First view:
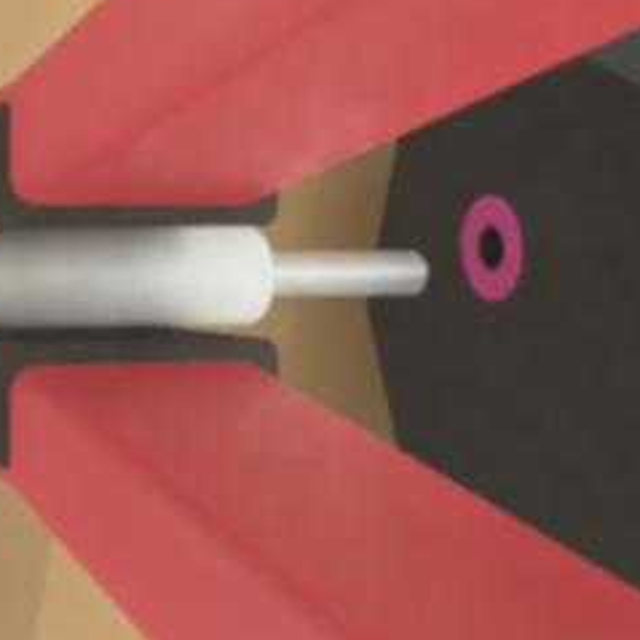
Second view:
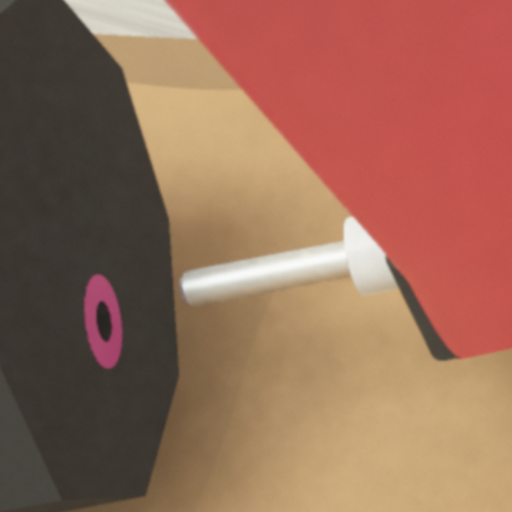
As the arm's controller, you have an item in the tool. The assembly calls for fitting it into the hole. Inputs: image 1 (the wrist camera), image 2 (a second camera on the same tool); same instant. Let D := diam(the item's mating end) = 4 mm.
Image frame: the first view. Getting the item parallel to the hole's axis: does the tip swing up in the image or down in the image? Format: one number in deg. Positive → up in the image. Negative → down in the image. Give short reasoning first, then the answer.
Tip at (417, 272)
30 mm back along its center line: (125, 275)
If it were straight, that would be at (106, 283)
The difference has a component of 7.0 px up in the image
At about 11.24 px/mm, that's 7.0 / 11.24 = 0.6 mm
Its back end leans asin(0.6 / 30) = 1° that way, so its tip points down in the image
Answer: 1
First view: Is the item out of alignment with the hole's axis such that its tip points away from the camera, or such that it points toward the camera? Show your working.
Tip at (417, 272)
30 mm back along its center line: (125, 275)
If it were straight, that would be at (106, 283)
The difference has a component of 16.2 px toward the camera
At about 3.86 px/mm, that's 16.2 / 3.86 = 4.2 mm
Its back end leans asin(4.2 / 30) = 8° that way, so its tip points away from the camera
Answer: away
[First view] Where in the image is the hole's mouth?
(491, 247)
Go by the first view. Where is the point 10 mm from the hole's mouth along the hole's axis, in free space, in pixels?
(391, 251)
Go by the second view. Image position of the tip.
(185, 290)
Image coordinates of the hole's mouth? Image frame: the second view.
(103, 321)
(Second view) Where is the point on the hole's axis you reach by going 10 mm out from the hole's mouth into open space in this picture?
(208, 306)
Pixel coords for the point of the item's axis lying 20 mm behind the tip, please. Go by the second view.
(374, 253)
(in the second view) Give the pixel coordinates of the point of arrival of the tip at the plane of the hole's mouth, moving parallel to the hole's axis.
(103, 301)
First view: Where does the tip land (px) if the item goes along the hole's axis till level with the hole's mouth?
(496, 270)
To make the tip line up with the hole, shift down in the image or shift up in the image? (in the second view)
down
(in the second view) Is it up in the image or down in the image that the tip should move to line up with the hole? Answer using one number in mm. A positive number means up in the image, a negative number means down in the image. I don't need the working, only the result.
-2.1
